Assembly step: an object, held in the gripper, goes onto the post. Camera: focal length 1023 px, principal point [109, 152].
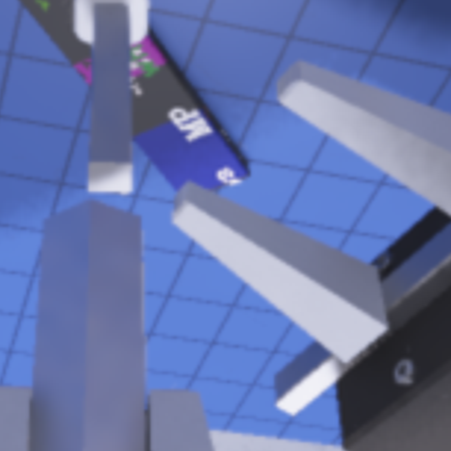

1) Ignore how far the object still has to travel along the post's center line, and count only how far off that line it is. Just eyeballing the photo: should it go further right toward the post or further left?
It should go further right.
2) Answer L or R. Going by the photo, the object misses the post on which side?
L
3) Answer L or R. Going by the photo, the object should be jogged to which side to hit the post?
R
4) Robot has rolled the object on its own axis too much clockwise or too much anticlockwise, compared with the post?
anticlockwise
